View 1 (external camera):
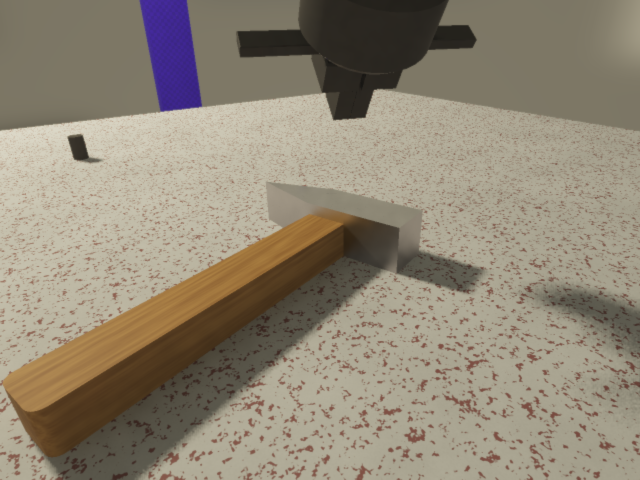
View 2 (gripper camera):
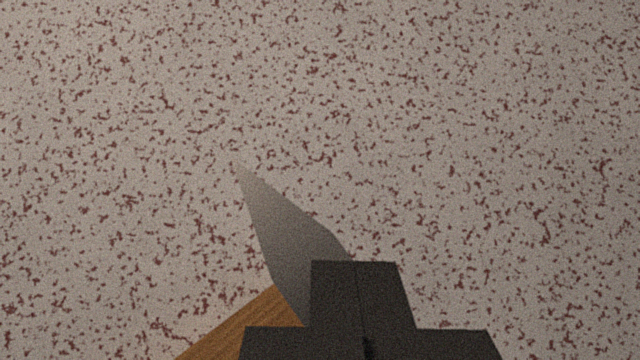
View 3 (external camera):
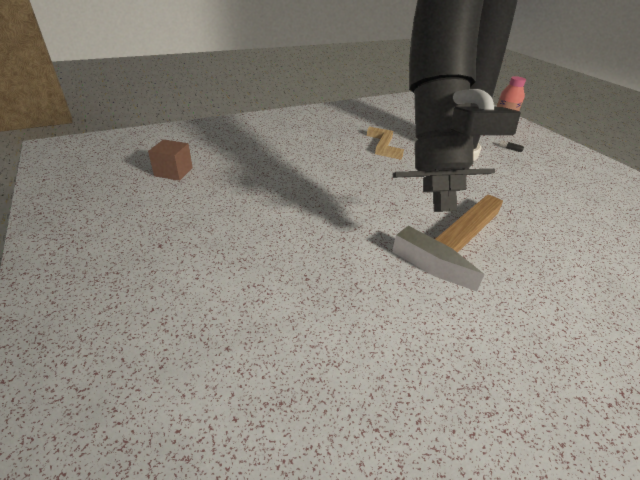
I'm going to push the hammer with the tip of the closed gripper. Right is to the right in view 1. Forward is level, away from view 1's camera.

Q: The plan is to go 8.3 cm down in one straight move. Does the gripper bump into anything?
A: Yes
